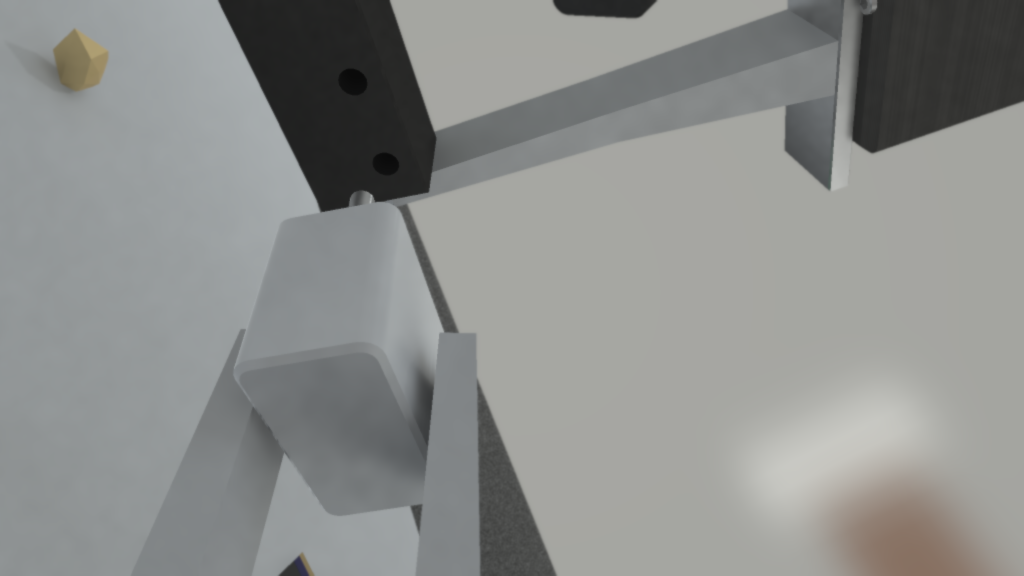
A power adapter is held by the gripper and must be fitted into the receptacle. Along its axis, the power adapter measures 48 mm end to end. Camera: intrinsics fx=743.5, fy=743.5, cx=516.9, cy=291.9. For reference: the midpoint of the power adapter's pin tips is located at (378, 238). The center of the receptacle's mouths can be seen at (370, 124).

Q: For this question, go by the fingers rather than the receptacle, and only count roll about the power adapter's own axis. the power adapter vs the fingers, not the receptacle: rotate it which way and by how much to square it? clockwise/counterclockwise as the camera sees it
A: clockwise, 12.5°

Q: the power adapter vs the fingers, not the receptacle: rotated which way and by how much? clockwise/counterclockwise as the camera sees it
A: counterclockwise, 12.5°

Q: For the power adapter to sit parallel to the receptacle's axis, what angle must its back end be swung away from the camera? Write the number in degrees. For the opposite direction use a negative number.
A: 0.9

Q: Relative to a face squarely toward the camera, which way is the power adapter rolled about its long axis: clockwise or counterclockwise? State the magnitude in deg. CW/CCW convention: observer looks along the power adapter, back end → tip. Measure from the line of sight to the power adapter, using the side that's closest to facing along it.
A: 23.9° counterclockwise

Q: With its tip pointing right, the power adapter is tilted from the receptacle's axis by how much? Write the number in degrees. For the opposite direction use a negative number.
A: -2.2

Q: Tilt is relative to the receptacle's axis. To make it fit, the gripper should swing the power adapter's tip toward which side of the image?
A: Right

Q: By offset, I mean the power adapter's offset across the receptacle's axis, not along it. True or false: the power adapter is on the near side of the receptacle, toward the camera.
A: False

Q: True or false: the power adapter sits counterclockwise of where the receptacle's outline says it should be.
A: False.

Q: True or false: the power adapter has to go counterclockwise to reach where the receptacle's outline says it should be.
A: True.

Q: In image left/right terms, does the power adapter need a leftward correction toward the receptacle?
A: Yes

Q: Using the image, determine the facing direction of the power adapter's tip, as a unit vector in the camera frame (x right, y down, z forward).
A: [-0.05, -0.67, 0.74]

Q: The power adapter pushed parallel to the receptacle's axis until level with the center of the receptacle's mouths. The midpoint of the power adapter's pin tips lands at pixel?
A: (391, 177)
